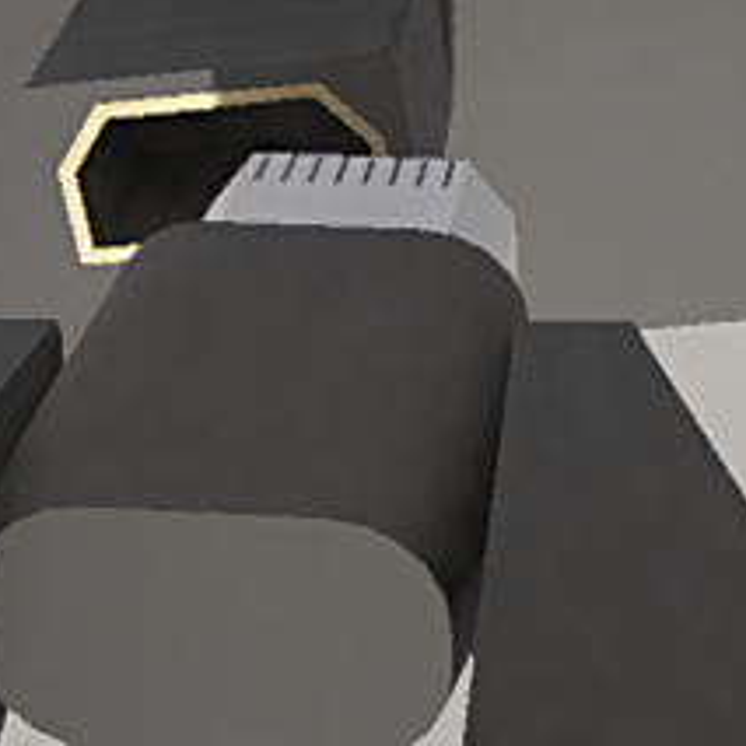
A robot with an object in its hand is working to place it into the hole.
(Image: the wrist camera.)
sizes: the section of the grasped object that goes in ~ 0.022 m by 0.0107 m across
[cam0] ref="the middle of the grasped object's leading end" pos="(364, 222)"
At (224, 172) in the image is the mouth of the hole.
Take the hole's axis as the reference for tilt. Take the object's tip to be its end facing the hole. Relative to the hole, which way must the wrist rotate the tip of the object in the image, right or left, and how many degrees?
Left, 4 degrees
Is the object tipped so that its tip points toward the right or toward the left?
Its tip points toward the right.
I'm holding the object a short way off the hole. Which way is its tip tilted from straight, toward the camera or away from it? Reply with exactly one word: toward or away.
away
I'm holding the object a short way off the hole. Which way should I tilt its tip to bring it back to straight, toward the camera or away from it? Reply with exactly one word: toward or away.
toward
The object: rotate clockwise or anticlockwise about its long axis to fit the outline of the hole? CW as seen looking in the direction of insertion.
anticlockwise
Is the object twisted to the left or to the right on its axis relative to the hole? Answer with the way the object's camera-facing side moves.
right
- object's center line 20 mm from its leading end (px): (301, 394)
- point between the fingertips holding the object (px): (293, 407)
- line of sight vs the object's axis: 33 degrees
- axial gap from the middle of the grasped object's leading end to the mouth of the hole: 4.5 mm
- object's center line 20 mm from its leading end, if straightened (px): (318, 410)
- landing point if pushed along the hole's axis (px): (372, 187)
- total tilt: 4 degrees
